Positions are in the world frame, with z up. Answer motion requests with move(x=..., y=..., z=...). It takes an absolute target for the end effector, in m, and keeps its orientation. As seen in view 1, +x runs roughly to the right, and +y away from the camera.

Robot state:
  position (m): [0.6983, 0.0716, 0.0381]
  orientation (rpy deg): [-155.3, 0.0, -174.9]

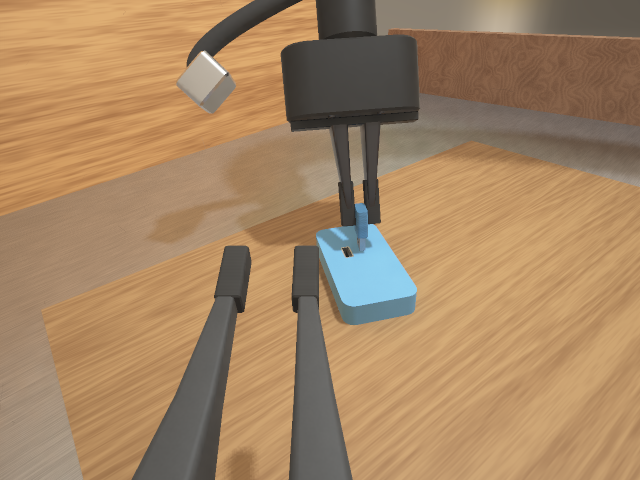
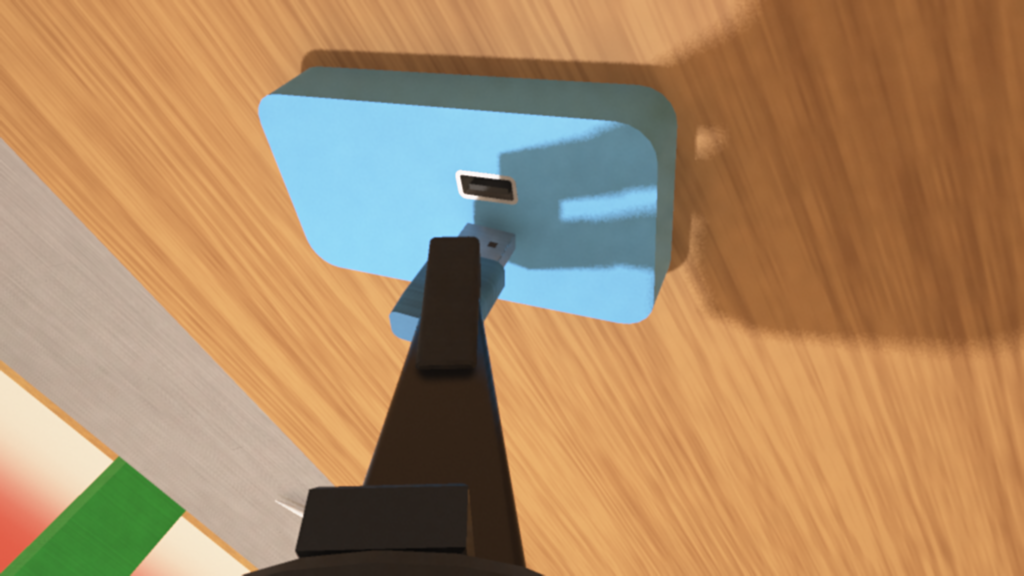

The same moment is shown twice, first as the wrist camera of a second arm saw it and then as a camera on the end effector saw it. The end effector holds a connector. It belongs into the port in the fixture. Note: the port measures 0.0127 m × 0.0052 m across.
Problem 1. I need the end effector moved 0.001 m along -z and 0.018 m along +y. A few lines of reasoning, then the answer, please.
Now at [0.6983, 0.0716, 0.0381]
Move by [0.0000, 0.0180, -0.0010]
x: 0.6983 + 0.0000 = 0.6983
y: 0.0716 + 0.0180 = 0.0896
z: 0.0381 - 0.0010 = 0.0371
Answer: move(x=0.6983, y=0.0896, z=0.0371)
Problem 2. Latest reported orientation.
[-155.3, 0.0, -174.9]
